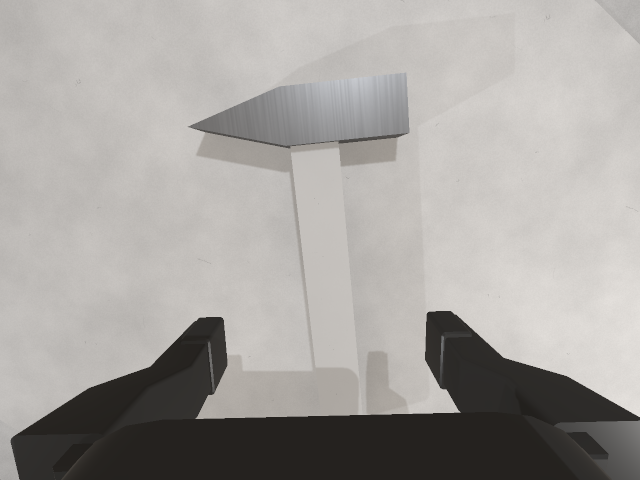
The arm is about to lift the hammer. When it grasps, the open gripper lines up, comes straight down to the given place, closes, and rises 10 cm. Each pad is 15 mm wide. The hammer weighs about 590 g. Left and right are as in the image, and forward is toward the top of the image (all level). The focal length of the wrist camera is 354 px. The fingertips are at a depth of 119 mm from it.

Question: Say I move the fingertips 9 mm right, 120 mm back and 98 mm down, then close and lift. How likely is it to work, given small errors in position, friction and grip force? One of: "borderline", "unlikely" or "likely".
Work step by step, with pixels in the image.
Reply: Open fingertips: [287, 435] and [386, 432]
Their height above the table: 4 mm
Way in: clear.
The fingers overlap it by 17 mm from their tips.
They meet a corner or a slope.
That's too steep for friction to hold.
Answer: unlikely
